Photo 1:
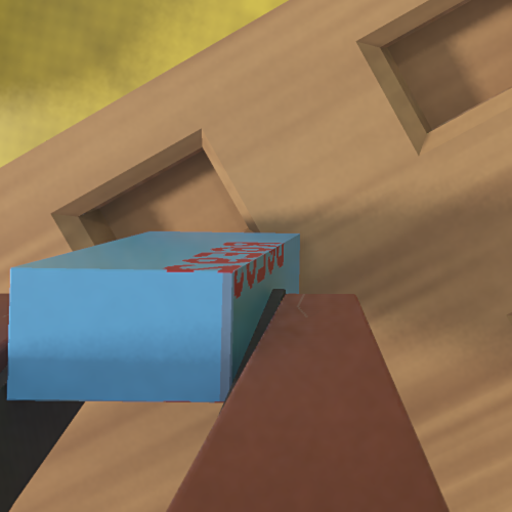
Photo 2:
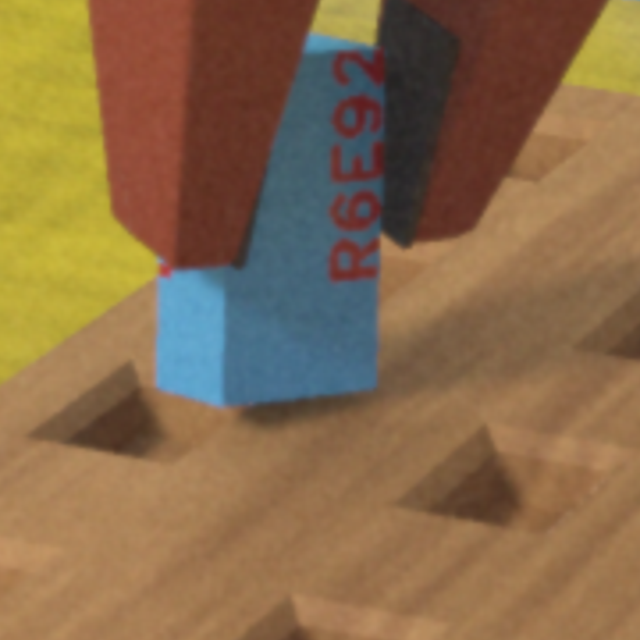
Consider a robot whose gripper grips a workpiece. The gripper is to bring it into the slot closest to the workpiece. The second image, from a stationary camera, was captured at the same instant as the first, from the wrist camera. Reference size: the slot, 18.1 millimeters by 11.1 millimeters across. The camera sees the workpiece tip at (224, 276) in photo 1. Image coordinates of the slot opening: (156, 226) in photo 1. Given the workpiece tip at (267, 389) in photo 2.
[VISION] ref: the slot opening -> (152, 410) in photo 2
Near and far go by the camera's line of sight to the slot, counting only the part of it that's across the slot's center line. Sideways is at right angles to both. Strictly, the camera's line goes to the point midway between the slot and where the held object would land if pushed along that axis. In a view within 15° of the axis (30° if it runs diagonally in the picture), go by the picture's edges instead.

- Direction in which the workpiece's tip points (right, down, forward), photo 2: [-0.05, 0.98, 0.20]
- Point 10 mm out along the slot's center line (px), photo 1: (113, 247)
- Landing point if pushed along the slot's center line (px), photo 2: (266, 407)
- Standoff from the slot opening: 1.8 mm
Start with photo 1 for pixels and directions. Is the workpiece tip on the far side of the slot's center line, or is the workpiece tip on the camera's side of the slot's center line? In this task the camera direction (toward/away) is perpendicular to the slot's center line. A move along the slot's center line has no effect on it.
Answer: Camera's side
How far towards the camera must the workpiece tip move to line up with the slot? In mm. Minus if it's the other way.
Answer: -4.7
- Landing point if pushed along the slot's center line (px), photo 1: (230, 271)
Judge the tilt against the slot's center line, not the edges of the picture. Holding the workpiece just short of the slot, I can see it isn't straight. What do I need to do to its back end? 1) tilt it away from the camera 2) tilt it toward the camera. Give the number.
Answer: 1
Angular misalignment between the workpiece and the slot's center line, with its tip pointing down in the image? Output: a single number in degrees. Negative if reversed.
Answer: 3
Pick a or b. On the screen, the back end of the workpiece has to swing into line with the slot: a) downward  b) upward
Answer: a
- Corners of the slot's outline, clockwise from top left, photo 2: (50, 433), (141, 367), (251, 387), (163, 455)
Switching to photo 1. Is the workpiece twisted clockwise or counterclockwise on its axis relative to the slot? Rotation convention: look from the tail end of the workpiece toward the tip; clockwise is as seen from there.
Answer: Clockwise
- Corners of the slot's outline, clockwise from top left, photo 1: (69, 219), (196, 148), (243, 232), (117, 300)
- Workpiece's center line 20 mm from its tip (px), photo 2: (271, 170)
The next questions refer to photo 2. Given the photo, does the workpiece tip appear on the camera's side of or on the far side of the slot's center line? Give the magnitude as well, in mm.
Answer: Far side, 0.9 mm
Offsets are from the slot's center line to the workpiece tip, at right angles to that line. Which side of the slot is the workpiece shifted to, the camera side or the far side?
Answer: The far side, 0.9 mm.
